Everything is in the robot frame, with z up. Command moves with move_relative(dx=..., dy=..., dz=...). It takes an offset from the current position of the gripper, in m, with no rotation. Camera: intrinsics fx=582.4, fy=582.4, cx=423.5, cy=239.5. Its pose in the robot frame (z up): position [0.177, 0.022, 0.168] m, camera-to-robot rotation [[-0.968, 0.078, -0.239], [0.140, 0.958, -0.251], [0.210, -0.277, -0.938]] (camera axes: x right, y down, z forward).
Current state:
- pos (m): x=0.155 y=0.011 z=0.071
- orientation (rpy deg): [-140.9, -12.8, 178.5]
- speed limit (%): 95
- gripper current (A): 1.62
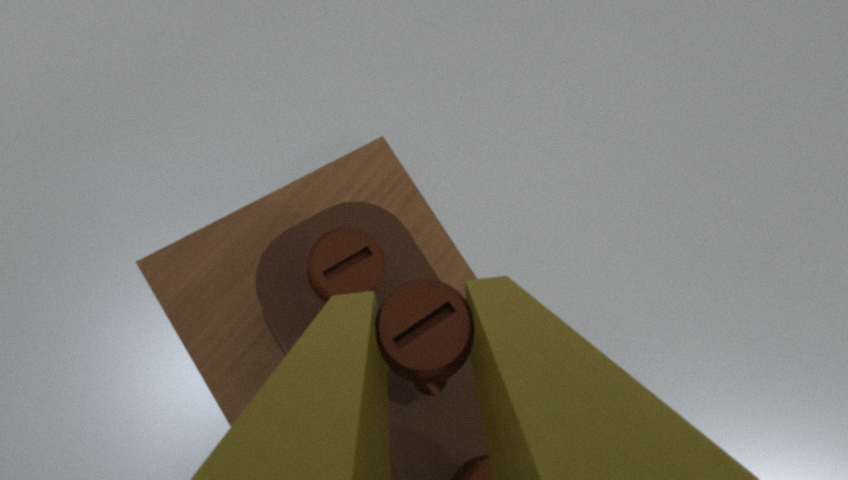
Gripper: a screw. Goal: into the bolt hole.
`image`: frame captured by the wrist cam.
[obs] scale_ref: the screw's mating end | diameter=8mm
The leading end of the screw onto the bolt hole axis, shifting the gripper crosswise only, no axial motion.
move_relative(dx=0.006, dy=0.000, dz=0.000)
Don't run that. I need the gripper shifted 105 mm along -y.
move_relative(dx=0.000, dy=-0.105, dz=0.000)
